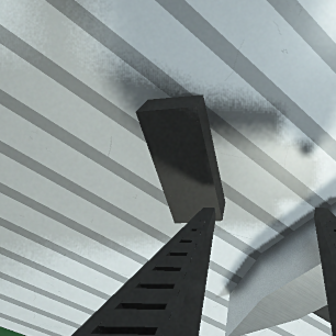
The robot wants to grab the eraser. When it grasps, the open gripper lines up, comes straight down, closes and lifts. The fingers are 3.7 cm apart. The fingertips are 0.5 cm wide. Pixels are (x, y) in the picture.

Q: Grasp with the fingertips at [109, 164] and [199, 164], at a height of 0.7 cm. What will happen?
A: A finger hits the eraser on the way in.
